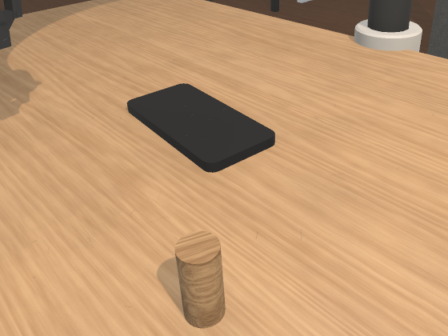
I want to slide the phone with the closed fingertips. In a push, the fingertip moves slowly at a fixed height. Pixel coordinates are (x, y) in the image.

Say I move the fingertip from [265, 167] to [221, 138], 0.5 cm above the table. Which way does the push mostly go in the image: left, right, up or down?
left

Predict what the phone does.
It slides along with almost no turn.
